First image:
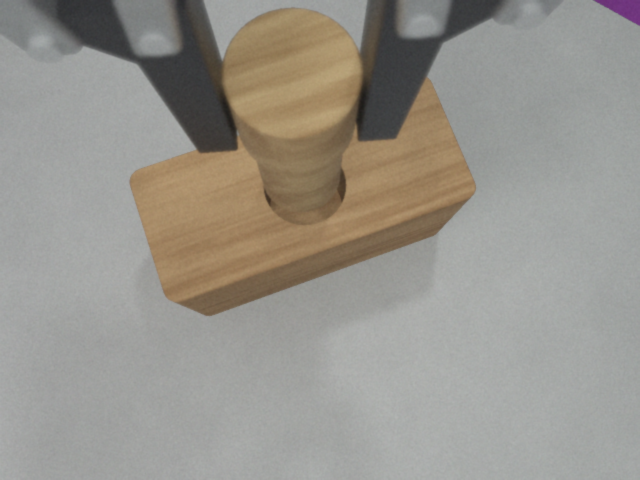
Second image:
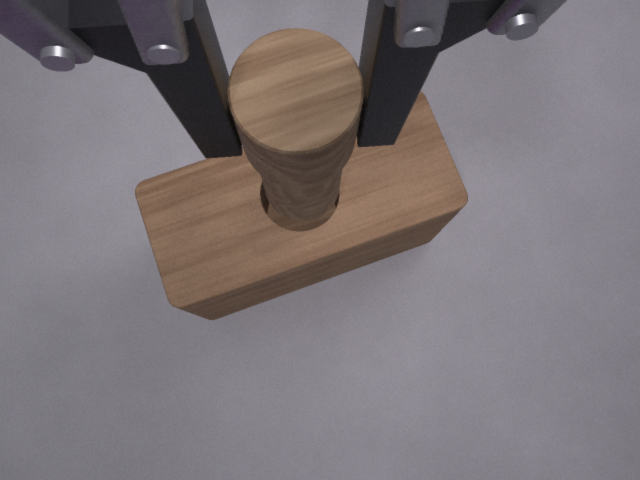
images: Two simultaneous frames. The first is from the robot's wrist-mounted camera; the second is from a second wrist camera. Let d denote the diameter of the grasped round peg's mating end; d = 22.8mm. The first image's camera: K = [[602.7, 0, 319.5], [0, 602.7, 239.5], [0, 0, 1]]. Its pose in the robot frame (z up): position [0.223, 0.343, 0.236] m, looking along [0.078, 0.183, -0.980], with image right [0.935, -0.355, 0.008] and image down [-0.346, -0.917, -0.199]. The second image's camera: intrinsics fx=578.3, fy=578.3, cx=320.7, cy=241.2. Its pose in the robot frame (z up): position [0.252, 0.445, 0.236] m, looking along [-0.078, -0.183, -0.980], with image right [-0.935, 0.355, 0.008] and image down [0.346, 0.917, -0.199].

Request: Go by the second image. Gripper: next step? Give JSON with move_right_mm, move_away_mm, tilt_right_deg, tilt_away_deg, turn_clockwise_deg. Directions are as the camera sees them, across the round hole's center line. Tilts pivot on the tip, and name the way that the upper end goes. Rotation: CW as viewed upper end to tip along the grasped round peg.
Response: {"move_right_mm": -1.0, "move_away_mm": 0.4, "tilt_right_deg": 0, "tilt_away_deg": 0, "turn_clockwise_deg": 0}
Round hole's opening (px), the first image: [304, 184]
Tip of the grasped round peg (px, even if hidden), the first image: [301, 176]
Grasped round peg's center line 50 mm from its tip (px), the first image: [295, 106]
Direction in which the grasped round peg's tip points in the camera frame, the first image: [0.00, 0.20, 0.98]
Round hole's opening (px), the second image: [299, 192]
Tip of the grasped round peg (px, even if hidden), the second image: [302, 187]
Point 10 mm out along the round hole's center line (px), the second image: [298, 183]
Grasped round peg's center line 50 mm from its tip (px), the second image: [297, 122]
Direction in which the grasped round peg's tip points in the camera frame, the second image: [-0.01, 0.20, 0.98]
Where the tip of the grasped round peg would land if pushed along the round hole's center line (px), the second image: [302, 193]
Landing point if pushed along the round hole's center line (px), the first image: [301, 184]
